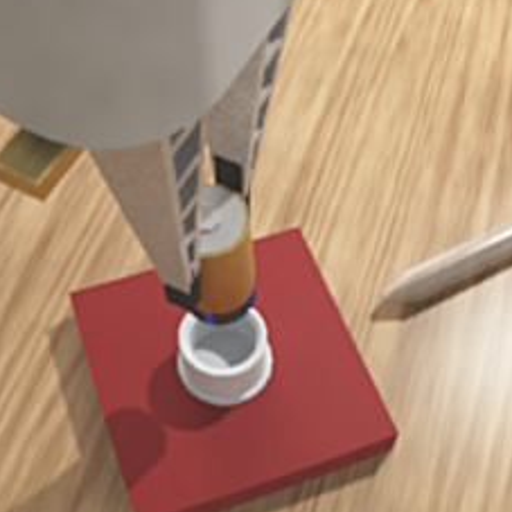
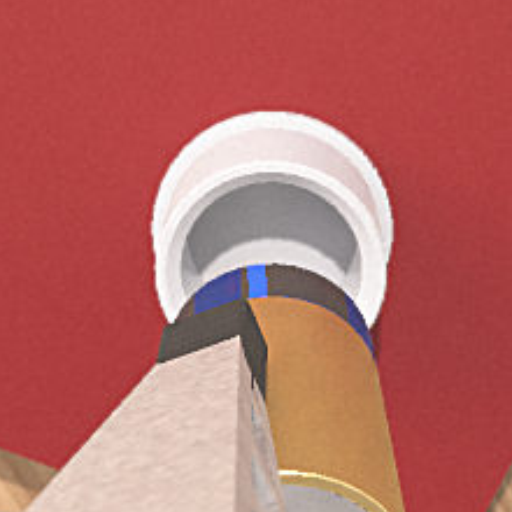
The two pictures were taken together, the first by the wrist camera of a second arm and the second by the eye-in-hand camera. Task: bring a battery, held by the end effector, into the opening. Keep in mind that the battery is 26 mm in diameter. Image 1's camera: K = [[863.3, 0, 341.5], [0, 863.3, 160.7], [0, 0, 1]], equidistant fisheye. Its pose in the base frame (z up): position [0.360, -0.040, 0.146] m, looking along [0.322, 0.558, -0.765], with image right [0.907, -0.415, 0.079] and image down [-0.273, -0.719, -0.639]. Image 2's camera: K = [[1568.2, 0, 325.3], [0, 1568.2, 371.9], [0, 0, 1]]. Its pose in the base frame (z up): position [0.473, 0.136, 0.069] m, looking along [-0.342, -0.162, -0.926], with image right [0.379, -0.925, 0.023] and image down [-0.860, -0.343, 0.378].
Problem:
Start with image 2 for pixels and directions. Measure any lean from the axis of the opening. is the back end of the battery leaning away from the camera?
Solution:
yes

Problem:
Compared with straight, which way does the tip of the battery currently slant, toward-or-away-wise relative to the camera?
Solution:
Toward the camera

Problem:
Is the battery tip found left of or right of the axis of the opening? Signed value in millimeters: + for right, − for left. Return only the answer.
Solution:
0.1

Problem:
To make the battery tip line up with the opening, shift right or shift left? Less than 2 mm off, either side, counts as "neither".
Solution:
neither

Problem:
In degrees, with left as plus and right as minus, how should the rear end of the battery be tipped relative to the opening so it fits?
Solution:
+2°

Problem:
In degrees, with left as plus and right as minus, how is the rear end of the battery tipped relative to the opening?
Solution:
-2°
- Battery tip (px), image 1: [219, 292]
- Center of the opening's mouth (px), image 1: [222, 336]
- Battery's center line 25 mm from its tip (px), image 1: [213, 258]
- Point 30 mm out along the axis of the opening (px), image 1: [219, 296]
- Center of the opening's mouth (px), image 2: [271, 274]
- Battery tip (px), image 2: [269, 357]
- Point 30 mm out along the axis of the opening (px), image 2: [269, 350]
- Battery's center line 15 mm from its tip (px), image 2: [273, 414]
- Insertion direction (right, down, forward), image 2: [-0.02, -0.38, 0.93]
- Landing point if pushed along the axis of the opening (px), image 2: [272, 274]
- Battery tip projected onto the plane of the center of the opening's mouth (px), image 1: [222, 336]
